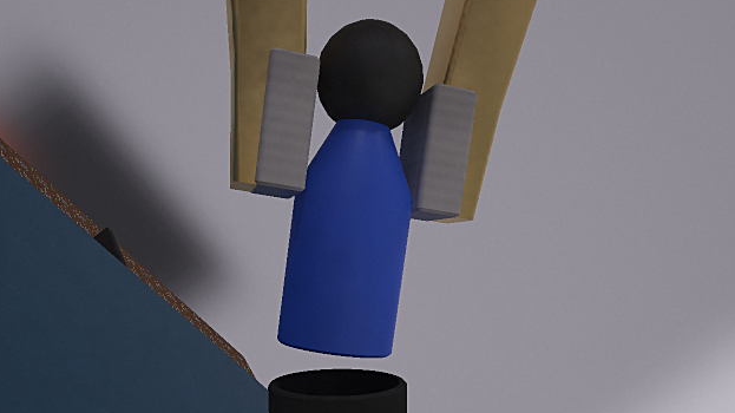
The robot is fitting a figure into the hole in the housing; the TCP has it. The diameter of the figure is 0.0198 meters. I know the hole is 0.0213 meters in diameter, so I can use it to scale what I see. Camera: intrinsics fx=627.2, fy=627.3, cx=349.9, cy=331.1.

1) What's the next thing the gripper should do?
Swing the figure's back end 8 deg left and 2 deg closer to the camera, pivoting on its leading end. Move the figure 0.7 mm closer to the camera. Then push it straight in.
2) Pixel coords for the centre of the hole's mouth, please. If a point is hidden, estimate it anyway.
(337, 381)
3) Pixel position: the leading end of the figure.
(334, 347)
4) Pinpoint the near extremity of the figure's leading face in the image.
(334, 355)
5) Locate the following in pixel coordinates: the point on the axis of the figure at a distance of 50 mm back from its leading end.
(373, 47)
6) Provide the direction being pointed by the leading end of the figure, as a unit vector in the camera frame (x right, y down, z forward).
[-0.13, 0.99, 0.09]
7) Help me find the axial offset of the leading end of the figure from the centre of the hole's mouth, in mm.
5.7 mm
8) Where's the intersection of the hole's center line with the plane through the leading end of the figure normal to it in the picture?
(337, 348)
